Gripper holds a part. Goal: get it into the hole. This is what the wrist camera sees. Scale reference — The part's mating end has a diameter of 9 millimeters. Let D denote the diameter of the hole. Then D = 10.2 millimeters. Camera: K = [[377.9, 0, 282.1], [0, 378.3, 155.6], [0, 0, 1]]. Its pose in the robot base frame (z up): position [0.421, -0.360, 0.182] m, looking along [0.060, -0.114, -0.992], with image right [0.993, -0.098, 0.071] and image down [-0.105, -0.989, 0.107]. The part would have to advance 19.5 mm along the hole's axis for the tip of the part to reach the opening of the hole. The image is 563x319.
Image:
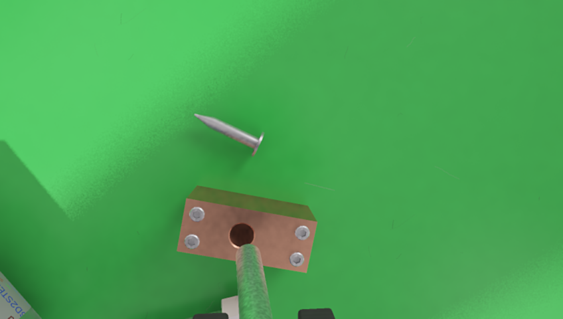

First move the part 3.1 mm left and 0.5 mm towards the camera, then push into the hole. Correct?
Not yet. Swing the part's tail end 5° left and 6° towards the camera, pivoting on its leading end. Then make that move, and push it straight in.
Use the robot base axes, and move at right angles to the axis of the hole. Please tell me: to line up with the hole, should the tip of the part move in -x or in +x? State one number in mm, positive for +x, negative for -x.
-2.9
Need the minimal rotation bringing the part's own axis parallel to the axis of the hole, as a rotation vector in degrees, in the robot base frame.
[-7, -4, 0]
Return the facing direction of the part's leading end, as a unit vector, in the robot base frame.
[-0.06, 0.12, -0.99]
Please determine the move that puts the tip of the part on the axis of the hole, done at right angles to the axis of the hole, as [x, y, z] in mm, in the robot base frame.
[-2.9, 1.1, 0.0]
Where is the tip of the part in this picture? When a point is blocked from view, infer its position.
(248, 254)
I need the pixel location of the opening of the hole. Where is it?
(241, 235)
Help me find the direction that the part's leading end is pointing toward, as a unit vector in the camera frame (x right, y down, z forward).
[-0.15, -0.22, 0.96]
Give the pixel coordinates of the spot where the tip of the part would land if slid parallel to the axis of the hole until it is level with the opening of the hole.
(249, 237)
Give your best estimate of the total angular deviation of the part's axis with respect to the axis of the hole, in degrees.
8°
